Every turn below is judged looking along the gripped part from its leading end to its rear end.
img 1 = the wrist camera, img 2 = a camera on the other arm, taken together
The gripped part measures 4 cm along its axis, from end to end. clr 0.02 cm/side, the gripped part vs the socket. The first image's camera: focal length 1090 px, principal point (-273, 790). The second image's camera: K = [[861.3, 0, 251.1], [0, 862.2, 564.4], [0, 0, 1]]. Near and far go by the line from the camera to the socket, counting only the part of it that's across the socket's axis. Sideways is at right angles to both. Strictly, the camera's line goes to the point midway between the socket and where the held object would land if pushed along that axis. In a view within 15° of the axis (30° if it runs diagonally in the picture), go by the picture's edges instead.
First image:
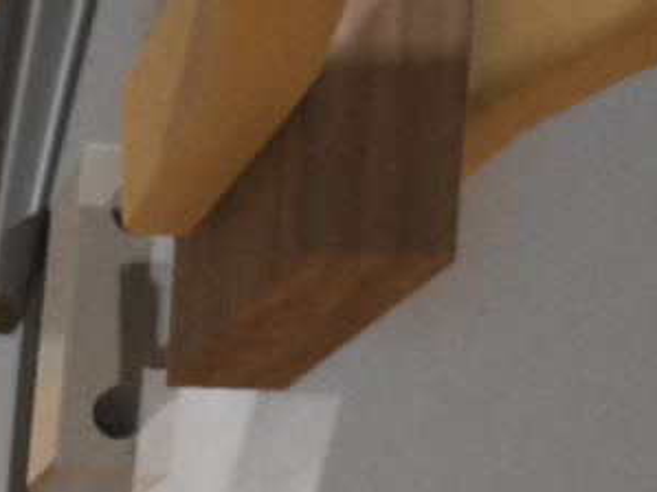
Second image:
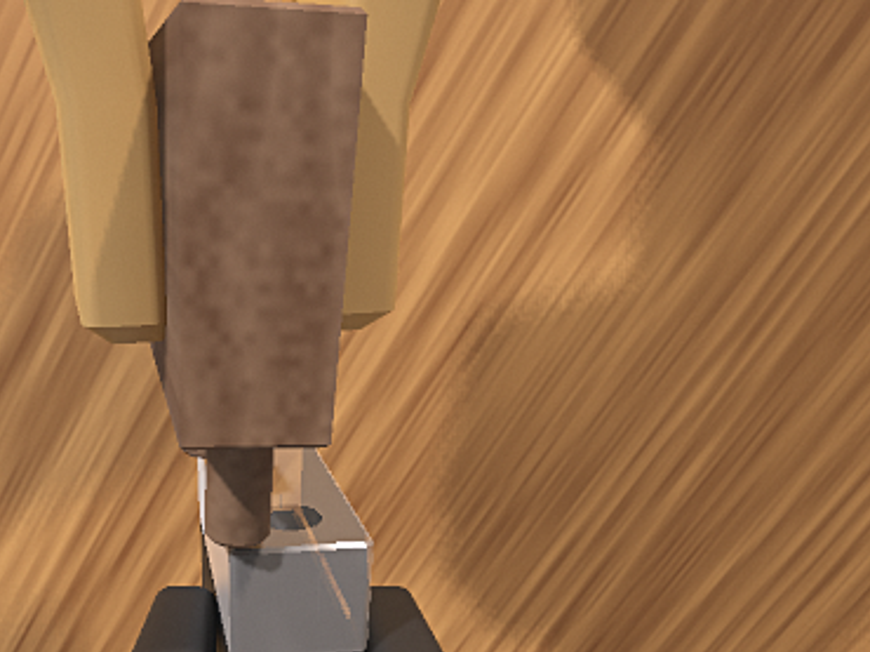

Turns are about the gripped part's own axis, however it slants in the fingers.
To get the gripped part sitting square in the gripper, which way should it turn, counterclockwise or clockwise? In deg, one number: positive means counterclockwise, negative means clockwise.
-3

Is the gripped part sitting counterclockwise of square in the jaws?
Yes
